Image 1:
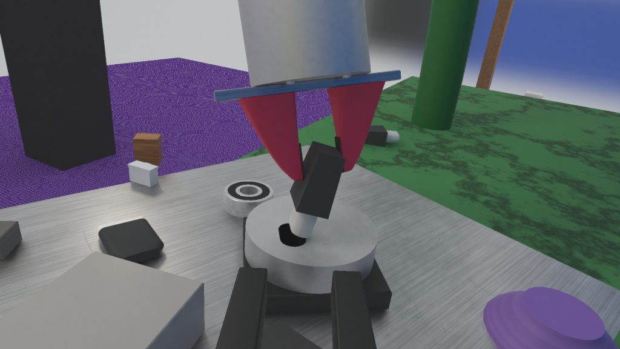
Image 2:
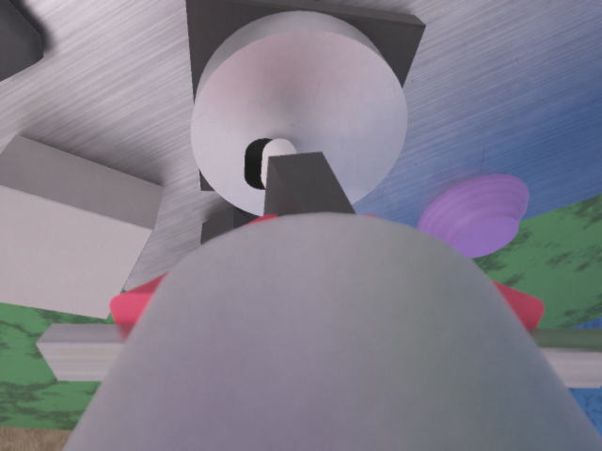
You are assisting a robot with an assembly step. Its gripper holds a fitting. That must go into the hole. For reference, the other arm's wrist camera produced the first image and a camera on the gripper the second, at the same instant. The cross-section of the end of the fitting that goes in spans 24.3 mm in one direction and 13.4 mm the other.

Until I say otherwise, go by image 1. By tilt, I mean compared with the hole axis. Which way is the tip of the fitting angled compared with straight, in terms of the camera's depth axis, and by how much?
Toward the camera, 6°
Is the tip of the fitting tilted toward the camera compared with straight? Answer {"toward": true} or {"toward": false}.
{"toward": true}
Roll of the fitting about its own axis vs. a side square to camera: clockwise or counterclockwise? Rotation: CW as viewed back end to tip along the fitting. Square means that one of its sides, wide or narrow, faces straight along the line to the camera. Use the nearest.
counterclockwise
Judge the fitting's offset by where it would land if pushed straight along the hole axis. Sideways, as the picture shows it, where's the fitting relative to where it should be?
Too far right
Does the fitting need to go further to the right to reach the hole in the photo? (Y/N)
N
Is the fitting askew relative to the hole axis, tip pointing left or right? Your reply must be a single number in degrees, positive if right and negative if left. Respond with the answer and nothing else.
-13
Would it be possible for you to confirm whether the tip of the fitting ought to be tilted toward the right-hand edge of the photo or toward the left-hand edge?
It ought to be tilted toward the right-hand edge.
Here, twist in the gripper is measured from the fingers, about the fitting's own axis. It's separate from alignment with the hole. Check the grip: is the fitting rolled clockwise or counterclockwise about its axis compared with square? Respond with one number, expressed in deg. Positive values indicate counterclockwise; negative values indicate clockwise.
-10
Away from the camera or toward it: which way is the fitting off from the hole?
away
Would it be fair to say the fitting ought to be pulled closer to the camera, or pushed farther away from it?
pulled
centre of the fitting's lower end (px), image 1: (299, 228)
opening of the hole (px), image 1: (292, 234)
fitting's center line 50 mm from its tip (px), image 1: (325, 159)
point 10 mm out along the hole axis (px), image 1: (293, 221)
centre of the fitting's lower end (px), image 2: (276, 162)
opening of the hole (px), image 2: (263, 165)
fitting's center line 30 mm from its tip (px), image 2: (302, 207)
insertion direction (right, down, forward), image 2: [-0.12, -0.73, 0.67]
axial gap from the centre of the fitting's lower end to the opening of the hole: 2.1 mm
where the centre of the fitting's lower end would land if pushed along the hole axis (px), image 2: (275, 159)
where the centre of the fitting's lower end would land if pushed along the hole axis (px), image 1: (298, 231)
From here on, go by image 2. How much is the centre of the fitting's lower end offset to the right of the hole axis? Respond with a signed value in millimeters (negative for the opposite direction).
5.4
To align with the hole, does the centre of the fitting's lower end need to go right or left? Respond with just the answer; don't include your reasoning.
left
